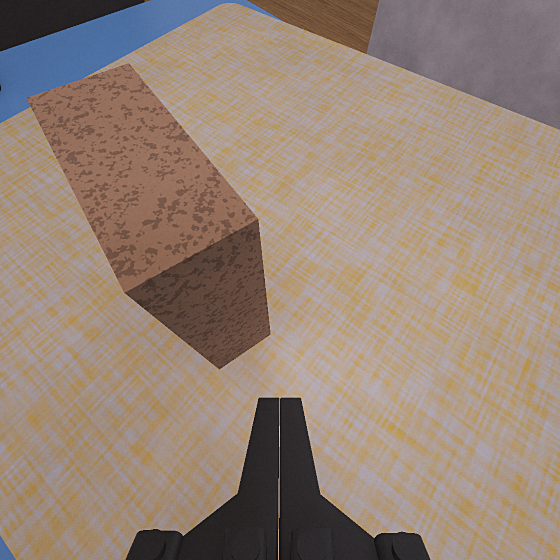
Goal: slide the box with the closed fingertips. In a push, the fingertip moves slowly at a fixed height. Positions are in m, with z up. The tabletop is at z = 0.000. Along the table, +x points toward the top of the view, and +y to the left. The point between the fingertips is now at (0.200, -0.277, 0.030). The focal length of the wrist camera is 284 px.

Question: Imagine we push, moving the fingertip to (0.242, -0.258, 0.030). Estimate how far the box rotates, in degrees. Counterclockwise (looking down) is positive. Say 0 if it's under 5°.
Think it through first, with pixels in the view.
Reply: The push goes from (279, 417) to (226, 289).
In the view, it goes mostly up.
The center of mass is at (184, 250). Projected to the push's height, it's at (192, 265).
The push's line passes right of the center of mass.
Pushing up, right of the center of mass, turns it counterclockwise.
Answer: 7

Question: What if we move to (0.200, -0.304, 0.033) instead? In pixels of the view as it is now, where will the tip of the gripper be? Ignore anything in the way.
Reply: (373, 417)

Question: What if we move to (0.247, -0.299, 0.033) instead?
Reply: (341, 273)

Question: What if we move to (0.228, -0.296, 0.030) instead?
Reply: (337, 327)

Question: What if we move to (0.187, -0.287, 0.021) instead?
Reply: (313, 464)
